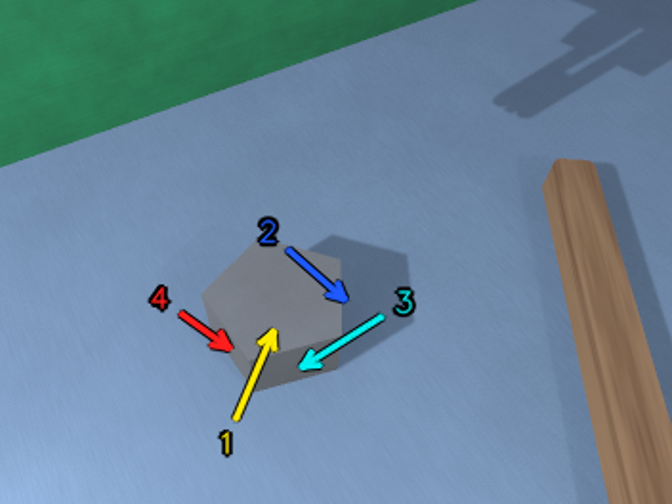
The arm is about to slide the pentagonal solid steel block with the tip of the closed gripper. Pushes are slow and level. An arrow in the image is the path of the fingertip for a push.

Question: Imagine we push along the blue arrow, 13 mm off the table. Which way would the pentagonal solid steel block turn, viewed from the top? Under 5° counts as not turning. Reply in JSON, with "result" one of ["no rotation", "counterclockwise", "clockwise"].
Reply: {"result": "clockwise"}
